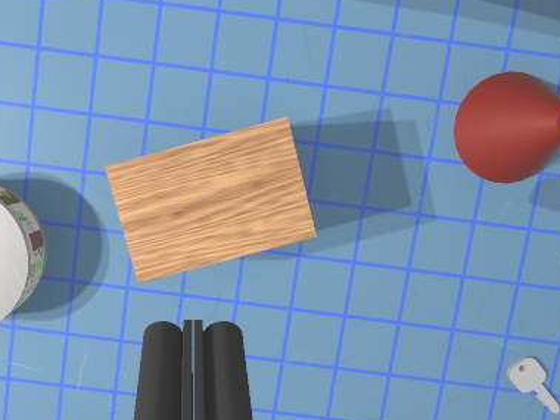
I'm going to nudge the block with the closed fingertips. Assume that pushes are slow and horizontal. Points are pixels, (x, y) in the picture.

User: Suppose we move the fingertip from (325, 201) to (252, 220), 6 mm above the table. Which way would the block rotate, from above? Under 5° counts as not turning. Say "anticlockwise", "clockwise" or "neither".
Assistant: clockwise
